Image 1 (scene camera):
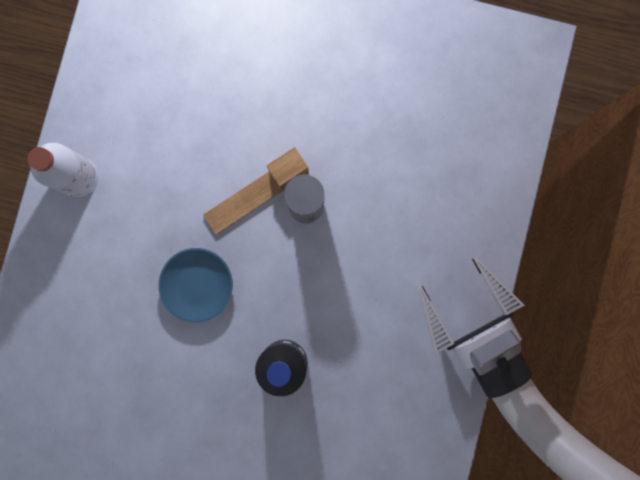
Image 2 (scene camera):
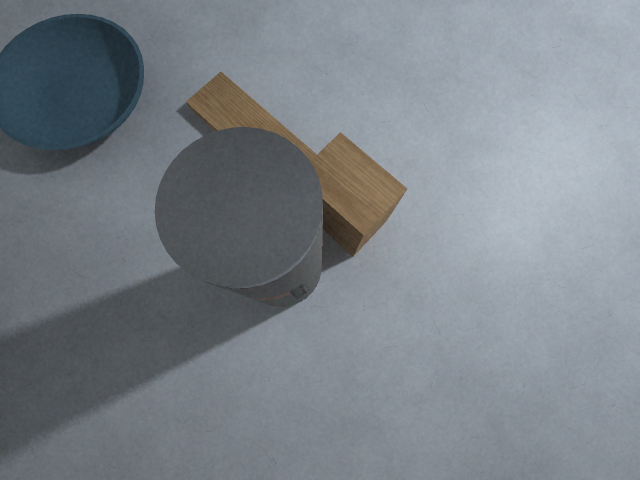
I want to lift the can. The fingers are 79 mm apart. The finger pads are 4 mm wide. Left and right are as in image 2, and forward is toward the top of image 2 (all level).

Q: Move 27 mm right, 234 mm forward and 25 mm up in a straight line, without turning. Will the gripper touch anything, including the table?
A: Yes
